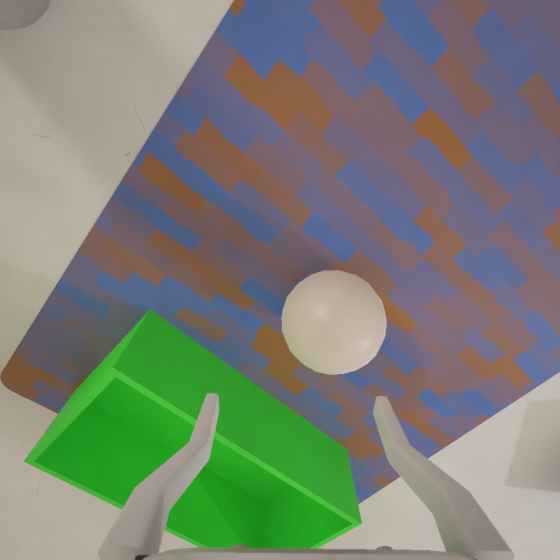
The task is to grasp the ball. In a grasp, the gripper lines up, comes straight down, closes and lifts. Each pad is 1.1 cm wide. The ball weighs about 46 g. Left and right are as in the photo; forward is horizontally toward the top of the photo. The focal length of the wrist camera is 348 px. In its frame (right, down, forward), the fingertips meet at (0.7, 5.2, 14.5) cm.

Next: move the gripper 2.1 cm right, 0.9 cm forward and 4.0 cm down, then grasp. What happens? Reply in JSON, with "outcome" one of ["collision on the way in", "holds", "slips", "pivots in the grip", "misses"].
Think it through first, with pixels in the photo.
Open fingertips: (270, 331) and (398, 333)
Their height above the table: 3.1 cm
Way in: clear.
The fingers overlap it by 2.2 cm from their tips.
Width at the pads: 5.1 cm
Once gripped, the pads press on it about 10° from head-on.
Weight: about 46 g
Center of mass: (332, 321), 0.4 cm horizontally from the middle of where it's gripped
The pads can hold that.
Answer: {"outcome": "holds"}

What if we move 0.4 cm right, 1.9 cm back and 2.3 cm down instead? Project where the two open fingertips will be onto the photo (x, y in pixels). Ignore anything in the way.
(237, 396) and (366, 398)

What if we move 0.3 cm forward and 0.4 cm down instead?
(219, 390) and (372, 392)

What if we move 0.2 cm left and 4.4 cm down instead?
(227, 340) and (349, 342)

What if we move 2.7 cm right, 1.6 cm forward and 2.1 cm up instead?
(284, 413) and (473, 416)

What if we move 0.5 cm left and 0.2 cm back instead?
(206, 406) and (360, 409)

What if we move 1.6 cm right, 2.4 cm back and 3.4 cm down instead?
(262, 387) and (383, 389)

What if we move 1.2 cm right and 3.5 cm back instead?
(249, 460) and (390, 462)

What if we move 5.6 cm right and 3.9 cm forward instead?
(363, 323) and (539, 326)
